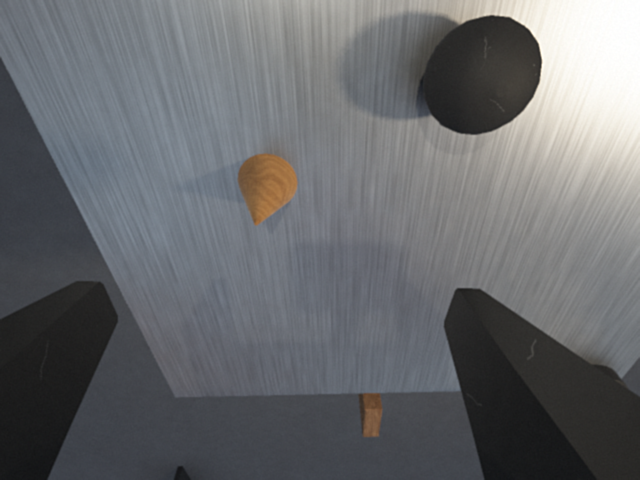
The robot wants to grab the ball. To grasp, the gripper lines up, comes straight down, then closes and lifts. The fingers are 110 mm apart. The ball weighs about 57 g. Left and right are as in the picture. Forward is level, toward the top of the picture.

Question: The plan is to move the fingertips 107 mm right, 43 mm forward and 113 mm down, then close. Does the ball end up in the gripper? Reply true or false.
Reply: true

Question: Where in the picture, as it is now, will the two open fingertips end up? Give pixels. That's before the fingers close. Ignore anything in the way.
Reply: (395, 84) and (603, 90)

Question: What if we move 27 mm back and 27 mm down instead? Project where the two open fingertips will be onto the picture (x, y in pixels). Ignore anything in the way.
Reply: (163, 299) and (416, 304)

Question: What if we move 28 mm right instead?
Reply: (198, 299) and (535, 305)

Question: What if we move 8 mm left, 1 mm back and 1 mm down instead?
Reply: (89, 299) and (423, 305)

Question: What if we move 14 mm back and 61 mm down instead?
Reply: (182, 231) and (405, 236)

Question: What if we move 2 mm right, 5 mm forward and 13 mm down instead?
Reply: (131, 262) and (447, 268)

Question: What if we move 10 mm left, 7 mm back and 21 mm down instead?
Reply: (118, 275) and (403, 280)

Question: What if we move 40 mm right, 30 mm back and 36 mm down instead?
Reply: (259, 288) and (496, 293)

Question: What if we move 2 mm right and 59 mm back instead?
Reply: (165, 399) and (424, 402)
